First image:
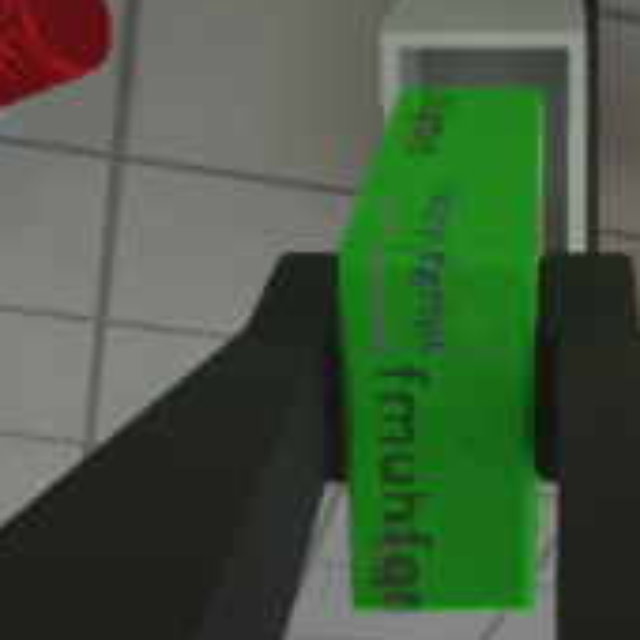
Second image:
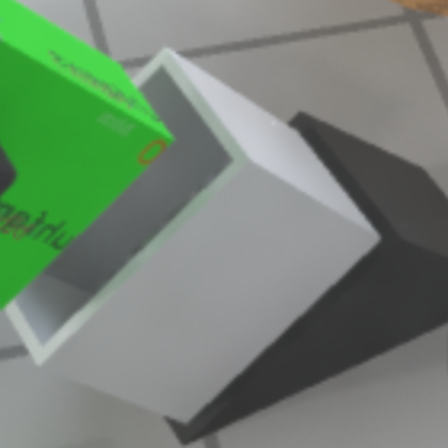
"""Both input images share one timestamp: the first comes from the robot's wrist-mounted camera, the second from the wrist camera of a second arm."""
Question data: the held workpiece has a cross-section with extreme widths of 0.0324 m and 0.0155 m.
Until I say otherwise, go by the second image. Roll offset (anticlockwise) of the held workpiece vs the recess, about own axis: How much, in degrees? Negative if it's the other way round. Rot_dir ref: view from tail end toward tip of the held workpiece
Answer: 0
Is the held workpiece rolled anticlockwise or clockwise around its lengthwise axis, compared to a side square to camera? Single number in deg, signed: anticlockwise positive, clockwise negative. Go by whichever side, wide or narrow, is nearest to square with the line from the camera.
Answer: -24
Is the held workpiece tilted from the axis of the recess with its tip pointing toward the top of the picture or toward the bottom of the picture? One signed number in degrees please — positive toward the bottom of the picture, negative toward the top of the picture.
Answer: 0
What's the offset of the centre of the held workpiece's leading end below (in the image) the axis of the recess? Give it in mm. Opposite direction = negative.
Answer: 0.4
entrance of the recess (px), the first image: (485, 197)
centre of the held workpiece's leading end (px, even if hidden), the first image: (473, 225)
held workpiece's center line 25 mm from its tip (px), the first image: (459, 314)
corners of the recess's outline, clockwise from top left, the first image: (397, 47), (569, 47), (569, 341), (405, 341)
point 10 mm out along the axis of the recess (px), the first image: (481, 227)
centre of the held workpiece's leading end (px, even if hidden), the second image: (64, 187)
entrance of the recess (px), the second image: (103, 204)
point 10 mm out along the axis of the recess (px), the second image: (60, 182)
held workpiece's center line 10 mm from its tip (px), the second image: (20, 165)
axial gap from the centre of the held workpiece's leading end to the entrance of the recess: 9.6 mm
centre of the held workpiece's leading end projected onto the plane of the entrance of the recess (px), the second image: (105, 208)
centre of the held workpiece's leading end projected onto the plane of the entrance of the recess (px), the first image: (478, 197)
